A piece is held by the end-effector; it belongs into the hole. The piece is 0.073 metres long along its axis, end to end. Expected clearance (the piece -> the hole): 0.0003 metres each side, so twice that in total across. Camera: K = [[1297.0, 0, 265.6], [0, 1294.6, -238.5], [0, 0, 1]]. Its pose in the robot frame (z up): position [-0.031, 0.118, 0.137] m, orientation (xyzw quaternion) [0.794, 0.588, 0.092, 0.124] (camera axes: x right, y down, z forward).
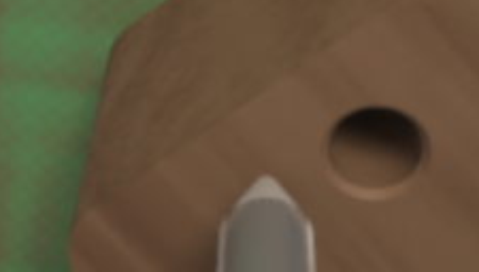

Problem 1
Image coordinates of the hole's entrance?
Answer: (375, 153)
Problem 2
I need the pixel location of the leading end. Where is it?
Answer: (266, 185)
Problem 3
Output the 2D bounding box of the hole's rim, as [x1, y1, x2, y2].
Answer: [327, 111, 423, 193]
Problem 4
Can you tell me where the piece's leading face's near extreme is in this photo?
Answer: (265, 176)
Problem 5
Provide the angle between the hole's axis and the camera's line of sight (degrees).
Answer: 35 degrees
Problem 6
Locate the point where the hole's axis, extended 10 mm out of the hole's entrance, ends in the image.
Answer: (385, 223)
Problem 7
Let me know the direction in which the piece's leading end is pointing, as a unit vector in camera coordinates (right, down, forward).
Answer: [0.00, -0.31, 0.95]
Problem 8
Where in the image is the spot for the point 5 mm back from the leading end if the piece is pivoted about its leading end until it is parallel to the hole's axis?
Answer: (266, 219)
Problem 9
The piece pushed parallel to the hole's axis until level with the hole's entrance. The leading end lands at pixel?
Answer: (266, 184)
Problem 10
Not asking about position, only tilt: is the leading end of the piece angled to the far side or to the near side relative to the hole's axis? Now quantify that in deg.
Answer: 0 degrees
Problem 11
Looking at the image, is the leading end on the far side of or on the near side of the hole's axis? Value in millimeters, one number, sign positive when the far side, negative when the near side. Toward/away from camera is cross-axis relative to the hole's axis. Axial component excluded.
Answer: 2.7
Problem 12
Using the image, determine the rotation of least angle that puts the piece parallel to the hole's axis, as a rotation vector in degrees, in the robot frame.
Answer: [0, 0, 0]
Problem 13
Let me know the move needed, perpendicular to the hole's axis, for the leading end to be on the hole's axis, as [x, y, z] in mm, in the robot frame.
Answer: [-0.3, 10.7, 0.0]
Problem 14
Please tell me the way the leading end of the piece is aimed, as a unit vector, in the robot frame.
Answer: [0.00, 0.00, -1.00]
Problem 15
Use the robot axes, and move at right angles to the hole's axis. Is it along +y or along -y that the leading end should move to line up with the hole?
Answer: +y
